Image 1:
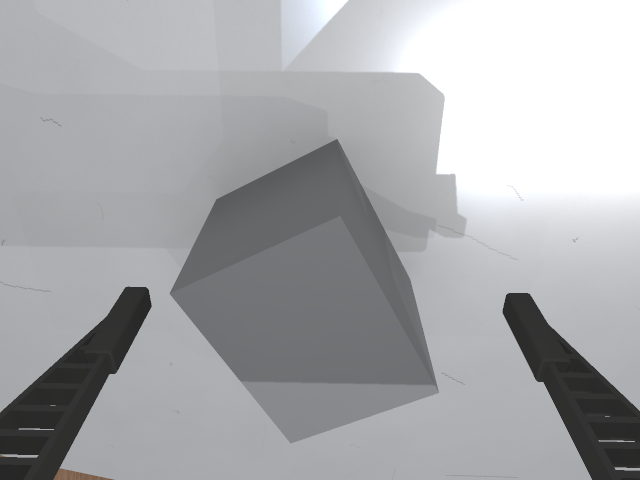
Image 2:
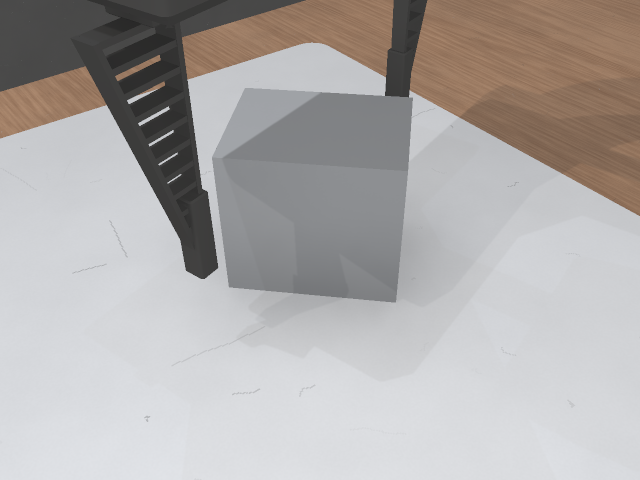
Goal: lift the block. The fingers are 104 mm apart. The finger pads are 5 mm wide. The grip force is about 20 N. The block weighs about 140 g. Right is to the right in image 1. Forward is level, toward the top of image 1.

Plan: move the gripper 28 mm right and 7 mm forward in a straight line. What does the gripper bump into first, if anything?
The block
